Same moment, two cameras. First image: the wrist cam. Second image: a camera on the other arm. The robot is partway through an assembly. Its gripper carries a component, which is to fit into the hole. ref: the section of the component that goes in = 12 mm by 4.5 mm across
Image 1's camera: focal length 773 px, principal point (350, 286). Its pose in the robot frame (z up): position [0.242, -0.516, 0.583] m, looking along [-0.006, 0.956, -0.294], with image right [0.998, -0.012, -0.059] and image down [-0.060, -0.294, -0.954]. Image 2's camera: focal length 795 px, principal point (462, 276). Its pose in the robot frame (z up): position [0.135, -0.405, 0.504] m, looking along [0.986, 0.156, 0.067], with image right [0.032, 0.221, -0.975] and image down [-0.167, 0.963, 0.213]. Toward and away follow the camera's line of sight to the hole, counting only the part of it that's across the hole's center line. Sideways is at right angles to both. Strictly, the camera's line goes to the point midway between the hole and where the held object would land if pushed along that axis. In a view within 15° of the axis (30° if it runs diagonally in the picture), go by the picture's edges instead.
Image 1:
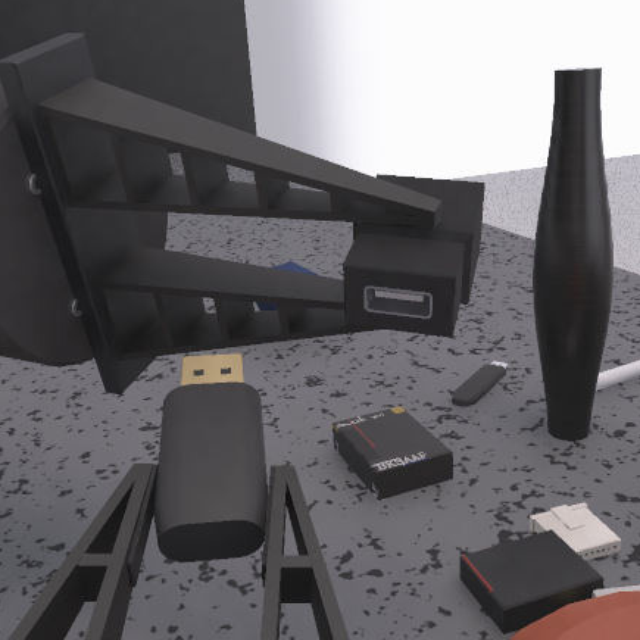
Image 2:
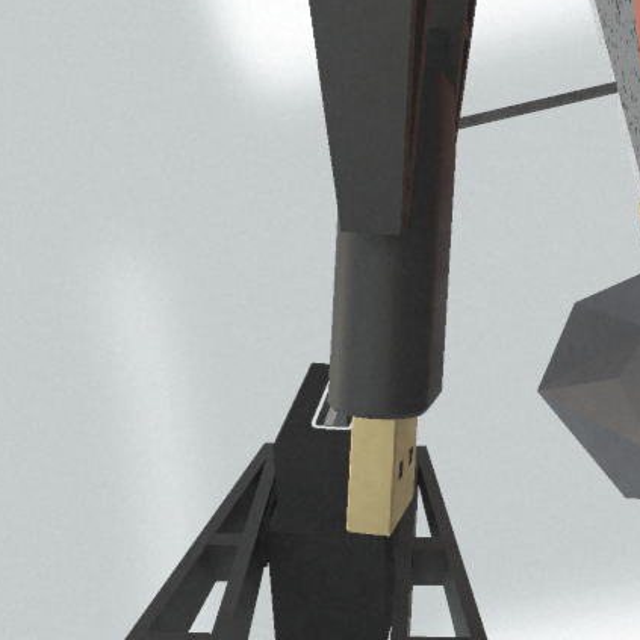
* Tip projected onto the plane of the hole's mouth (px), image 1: (233, 330)
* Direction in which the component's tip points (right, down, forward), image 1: [-0.14, -0.53, 0.83]
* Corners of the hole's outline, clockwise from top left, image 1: (366, 287), (430, 295), (429, 316), (366, 309)
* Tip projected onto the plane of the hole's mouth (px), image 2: (382, 594)

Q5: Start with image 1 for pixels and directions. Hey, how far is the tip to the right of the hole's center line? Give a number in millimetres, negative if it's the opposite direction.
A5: -27.8

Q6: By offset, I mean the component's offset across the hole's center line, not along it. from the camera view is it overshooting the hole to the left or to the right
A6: to the left
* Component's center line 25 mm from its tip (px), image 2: (395, 275)
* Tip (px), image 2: (381, 513)
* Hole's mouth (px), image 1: (397, 302)

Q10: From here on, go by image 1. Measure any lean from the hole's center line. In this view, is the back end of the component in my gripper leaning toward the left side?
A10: No

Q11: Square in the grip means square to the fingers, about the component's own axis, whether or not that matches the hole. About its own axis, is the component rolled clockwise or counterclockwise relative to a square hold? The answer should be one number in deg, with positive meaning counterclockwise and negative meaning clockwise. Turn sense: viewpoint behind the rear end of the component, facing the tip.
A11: 0
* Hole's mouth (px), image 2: (340, 402)

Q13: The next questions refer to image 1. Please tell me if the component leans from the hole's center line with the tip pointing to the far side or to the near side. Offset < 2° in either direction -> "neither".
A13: Far side

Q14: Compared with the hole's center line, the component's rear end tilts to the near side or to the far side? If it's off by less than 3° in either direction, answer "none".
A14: Near side
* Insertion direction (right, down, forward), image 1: [0.24, -0.54, 0.81]
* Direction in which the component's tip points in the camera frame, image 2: [-0.06, 1.00, 0.05]
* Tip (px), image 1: (212, 363)
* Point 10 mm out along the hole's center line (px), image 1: (387, 331)
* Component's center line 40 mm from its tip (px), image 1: (212, 516)

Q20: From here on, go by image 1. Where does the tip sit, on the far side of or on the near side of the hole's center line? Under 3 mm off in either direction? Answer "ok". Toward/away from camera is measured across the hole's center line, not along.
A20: Far side

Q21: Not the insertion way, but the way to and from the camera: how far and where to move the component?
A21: 26.0 mm closer to the camera

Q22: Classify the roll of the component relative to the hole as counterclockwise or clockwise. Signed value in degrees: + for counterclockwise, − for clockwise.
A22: -4

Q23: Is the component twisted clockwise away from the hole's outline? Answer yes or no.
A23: Yes
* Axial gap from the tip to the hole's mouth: 11.6 mm

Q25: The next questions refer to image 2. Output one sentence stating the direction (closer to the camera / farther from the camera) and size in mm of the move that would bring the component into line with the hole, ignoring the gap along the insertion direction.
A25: Move it 37.8 mm farther from the camera.

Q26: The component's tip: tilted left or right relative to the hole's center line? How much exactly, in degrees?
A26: Left, 4°

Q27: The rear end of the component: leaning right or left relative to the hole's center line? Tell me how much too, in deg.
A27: Right, 4°
